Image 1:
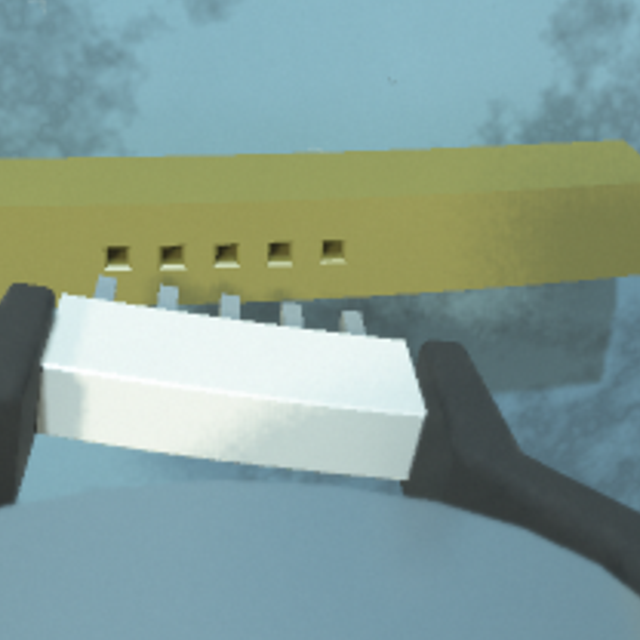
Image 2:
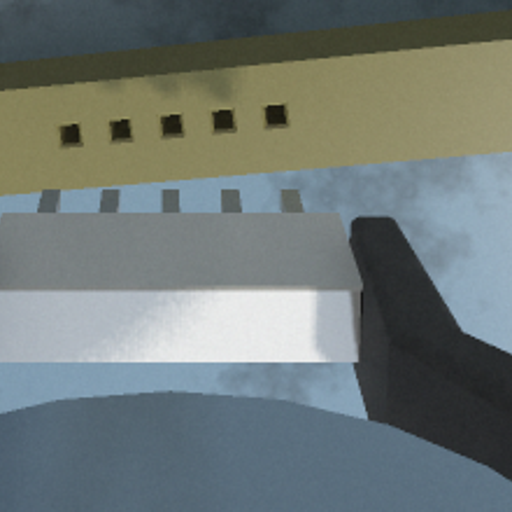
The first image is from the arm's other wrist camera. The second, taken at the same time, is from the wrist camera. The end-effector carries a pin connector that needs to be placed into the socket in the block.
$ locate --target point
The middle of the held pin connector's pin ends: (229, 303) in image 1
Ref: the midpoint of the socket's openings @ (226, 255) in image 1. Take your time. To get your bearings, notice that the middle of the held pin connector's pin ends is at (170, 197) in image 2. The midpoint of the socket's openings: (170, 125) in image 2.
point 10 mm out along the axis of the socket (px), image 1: (234, 289)
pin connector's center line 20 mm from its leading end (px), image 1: (229, 380)
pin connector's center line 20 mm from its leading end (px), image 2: (170, 276)
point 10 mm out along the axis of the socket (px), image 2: (162, 149)
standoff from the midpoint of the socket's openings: 19.5 mm
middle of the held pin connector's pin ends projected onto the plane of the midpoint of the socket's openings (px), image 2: (185, 146)
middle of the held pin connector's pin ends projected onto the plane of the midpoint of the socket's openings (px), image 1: (215, 235)

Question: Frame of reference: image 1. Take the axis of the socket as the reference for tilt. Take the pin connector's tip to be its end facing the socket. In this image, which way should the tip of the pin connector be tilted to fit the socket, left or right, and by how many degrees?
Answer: Left, 5 degrees

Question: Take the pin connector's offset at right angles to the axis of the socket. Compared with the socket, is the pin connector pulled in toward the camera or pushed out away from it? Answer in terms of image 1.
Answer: Pulled in

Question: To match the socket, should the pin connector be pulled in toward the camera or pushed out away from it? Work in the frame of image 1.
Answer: Pushed out

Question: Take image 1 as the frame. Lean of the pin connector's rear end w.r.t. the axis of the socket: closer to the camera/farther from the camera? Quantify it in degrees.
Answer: 5° closer

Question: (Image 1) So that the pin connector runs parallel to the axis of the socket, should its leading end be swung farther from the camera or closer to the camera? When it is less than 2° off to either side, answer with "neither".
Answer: closer

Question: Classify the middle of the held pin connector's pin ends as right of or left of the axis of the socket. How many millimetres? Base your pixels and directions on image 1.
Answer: 1.1 mm left

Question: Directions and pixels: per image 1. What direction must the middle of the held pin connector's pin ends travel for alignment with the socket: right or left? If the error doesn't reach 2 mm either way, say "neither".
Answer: neither

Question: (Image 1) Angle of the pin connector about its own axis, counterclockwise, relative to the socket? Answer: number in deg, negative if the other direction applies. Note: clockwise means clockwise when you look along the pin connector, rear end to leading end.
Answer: -8

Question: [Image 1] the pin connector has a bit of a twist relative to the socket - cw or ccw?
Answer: cw

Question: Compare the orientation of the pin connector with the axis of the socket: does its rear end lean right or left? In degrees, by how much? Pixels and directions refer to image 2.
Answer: 7° right

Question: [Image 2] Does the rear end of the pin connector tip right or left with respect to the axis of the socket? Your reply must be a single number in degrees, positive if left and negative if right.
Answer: -7
